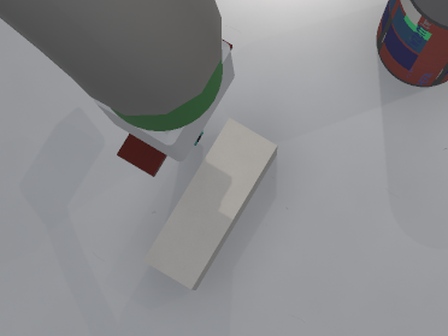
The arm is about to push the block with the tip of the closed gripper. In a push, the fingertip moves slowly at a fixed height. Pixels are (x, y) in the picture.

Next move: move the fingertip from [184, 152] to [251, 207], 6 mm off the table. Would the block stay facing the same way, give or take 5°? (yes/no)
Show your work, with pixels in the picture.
In the picture, it goes mostly right.
The center of mass is at [212, 205].
The push's line passes above the center of mass.
Pushing right, above the center of mass, turns it clockwise.
Answer: no
